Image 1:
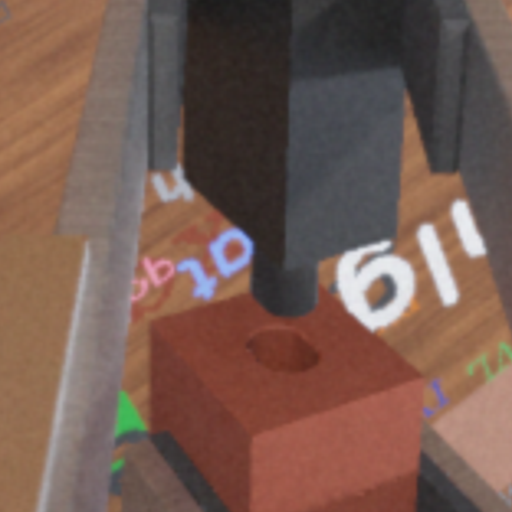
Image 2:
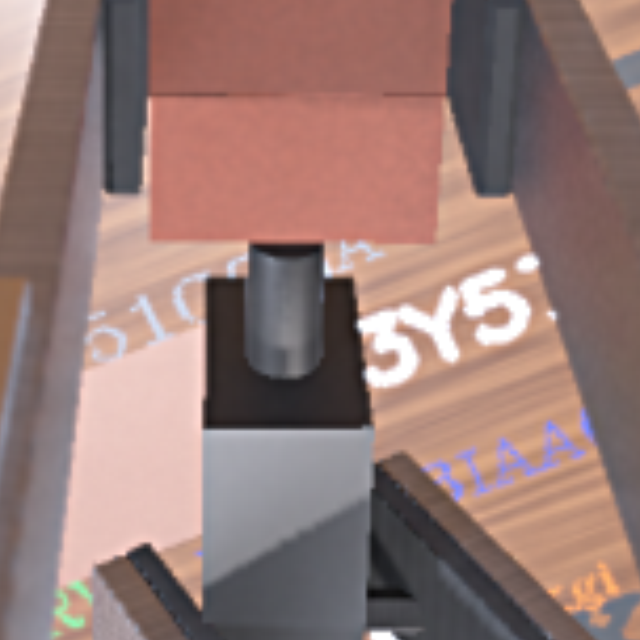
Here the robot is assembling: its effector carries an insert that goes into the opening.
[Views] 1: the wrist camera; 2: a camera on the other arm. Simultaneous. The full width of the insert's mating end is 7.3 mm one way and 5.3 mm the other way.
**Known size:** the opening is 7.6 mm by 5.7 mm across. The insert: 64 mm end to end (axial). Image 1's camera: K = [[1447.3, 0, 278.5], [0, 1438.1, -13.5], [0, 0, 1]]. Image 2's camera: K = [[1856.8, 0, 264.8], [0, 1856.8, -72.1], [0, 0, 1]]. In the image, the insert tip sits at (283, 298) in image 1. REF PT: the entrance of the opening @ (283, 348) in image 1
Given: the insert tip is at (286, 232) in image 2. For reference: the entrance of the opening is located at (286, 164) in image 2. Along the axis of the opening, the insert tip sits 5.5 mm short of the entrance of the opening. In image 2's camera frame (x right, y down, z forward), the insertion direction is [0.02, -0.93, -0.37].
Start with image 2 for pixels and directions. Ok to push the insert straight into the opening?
Yes. It's lined up and straight, so guide it straight in.
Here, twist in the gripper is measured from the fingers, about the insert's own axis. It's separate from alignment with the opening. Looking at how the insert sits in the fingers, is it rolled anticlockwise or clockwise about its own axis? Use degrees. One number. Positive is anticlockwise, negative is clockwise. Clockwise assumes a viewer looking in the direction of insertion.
28.8
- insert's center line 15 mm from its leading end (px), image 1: (287, 155)
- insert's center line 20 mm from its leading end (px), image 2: (280, 466)
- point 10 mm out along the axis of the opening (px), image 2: (283, 288)
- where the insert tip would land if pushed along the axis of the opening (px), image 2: (288, 164)
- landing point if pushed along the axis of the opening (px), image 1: (281, 347)
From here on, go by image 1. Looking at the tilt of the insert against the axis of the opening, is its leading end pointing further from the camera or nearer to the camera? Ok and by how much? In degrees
0.2° further
